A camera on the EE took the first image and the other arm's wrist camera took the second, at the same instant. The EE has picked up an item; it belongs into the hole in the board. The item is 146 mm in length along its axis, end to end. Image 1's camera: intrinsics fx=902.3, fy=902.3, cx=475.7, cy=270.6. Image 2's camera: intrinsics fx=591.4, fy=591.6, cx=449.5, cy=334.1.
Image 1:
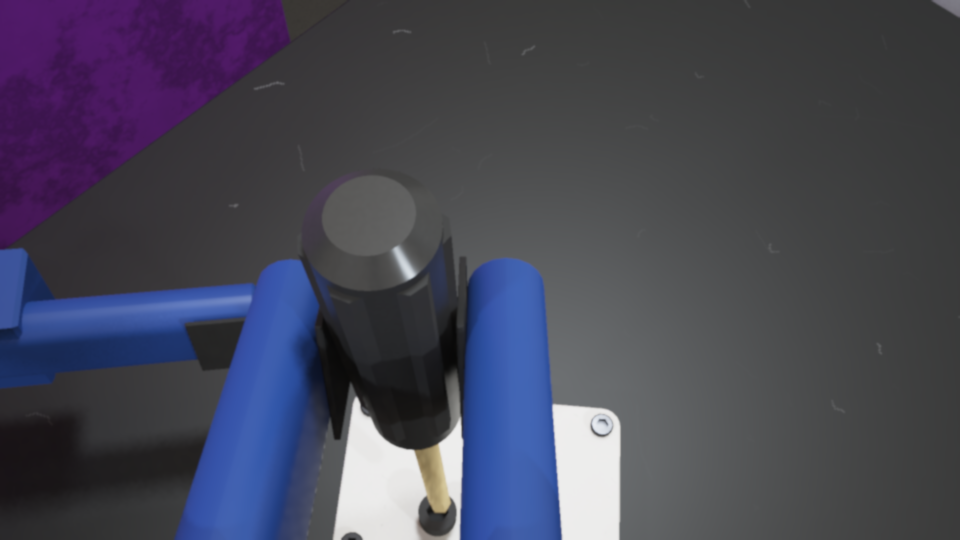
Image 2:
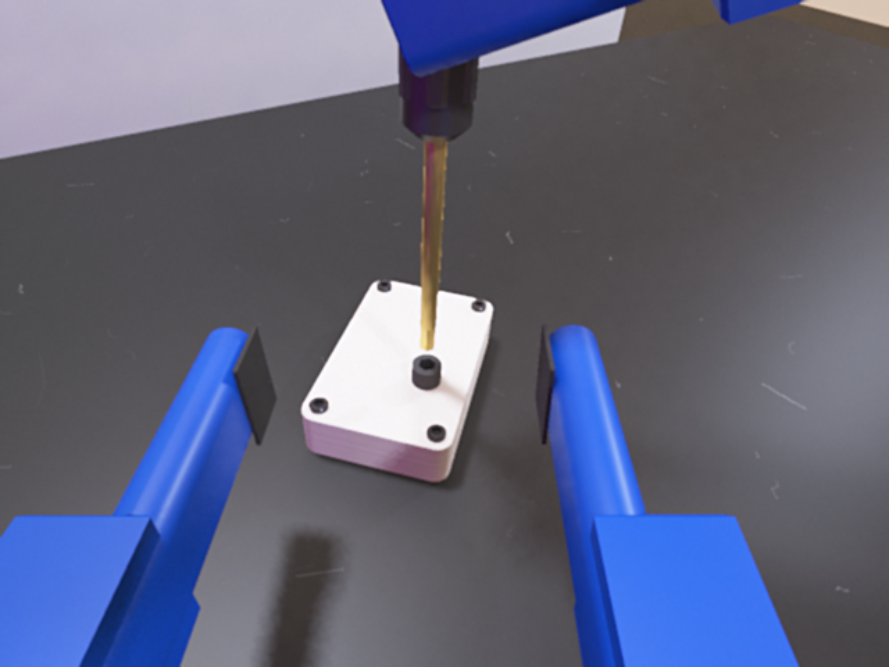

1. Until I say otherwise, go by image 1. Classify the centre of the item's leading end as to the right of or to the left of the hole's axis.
right

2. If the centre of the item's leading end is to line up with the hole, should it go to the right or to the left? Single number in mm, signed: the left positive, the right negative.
0.8

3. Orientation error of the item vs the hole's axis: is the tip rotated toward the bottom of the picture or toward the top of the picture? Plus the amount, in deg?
0°

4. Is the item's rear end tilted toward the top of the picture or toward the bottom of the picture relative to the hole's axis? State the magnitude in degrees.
0°

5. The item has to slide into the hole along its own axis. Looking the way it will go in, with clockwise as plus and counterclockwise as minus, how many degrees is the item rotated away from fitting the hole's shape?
-4°

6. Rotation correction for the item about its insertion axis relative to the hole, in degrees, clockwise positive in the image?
+4

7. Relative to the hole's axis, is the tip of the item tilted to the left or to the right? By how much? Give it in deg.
right, 3°

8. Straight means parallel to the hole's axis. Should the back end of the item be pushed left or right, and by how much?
Right, 3°

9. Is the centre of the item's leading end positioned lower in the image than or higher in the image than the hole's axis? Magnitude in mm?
higher, 0.4 mm

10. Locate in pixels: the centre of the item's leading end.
[440, 503]

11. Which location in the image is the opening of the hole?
[437, 511]

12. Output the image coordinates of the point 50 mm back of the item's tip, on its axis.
[426, 448]

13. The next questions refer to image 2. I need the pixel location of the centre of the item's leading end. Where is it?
[427, 346]

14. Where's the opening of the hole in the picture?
[427, 364]

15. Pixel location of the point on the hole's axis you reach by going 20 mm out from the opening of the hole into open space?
[429, 319]

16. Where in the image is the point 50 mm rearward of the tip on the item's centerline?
[432, 218]

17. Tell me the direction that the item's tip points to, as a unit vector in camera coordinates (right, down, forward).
[-0.06, 0.71, 0.70]

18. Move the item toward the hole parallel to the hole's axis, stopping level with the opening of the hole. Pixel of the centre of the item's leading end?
[426, 362]

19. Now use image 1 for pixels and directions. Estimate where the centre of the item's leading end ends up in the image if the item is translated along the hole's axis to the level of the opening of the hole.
[440, 509]

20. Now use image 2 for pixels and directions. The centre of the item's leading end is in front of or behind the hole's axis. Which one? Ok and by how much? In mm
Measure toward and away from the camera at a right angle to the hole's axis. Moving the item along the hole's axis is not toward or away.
behind, 0.8 mm

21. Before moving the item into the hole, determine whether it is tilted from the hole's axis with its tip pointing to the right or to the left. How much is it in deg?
right, 1°

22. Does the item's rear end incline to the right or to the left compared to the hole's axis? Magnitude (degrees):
left, 1°
